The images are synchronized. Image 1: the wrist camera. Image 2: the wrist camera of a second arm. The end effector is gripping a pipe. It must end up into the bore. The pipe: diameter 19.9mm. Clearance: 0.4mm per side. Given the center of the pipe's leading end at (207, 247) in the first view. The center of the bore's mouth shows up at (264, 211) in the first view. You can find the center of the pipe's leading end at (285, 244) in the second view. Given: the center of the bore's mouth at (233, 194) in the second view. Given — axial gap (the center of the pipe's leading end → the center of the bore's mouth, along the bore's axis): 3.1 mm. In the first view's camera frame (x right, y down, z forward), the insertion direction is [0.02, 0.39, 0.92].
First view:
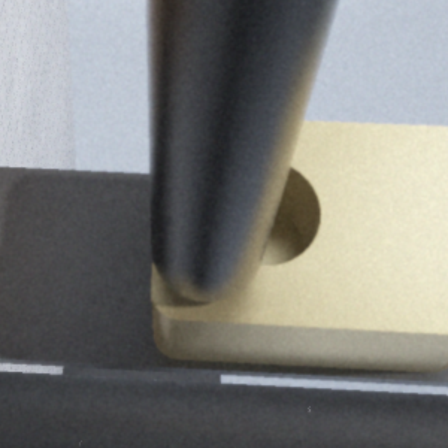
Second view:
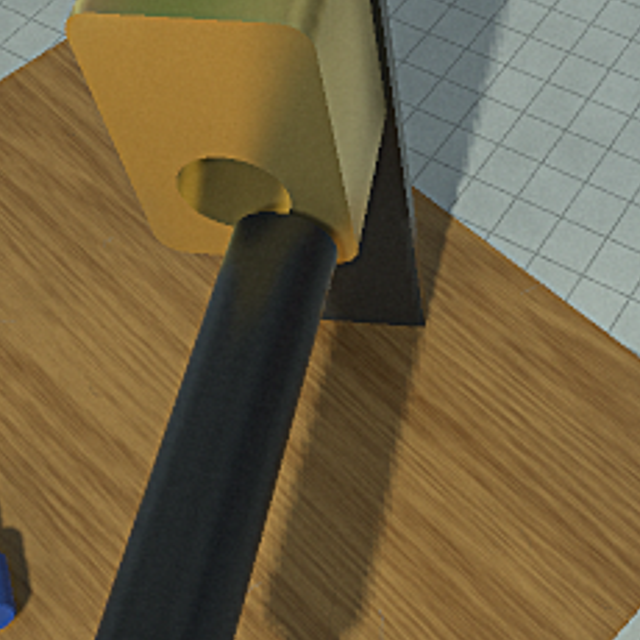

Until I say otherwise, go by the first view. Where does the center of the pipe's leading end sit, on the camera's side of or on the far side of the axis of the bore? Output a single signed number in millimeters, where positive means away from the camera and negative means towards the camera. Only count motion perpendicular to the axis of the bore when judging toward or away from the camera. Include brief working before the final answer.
The first view: leading end at (207, 247), bore at (264, 211)
The second view: leading end at (285, 244), bore at (233, 194)
Let g be the gap along the axis, d the offset away from the first view's camera, and s the offset to the right in the first view
s ≈ -8.8 mm
In the first view it looks -9.0 mm out along the axis: 0.35 g + 0.94 d + 0.07 s = -9.0
In the second view it looks 6.4 mm out along the axis: 0.82 g + 0.11 d - 0.56 s = 6.4
Solving: g = 3.1 mm, d = -10.1 mm
=> -10.1

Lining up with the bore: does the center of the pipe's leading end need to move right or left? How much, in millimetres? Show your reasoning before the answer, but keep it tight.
Leading end at (207, 247), bore at (264, 211)
Gap along the axis ≈ 3.1 mm
Pushed straight in, it lands at (206, 252)
Its miss has a component of 48.4 px left
Scale that way ≈ 5.52 px/mm
Offset = 48.4 / 5.52 = 8.8 mm
=> 8.8 mm right

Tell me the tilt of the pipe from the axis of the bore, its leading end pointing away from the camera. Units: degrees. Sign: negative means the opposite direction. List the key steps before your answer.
If it were straight, the pipe would be seen about 18° from end-on
It's seen about 20° from end-on
Its tail end leans 20 - 18 = 2° away from the camera, so its leading end points towards the camera
=> -2
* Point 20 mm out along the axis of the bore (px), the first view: (275, 170)
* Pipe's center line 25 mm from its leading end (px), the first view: (214, 193)
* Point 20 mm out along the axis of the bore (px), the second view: (206, 285)
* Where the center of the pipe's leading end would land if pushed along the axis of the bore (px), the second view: (288, 231)
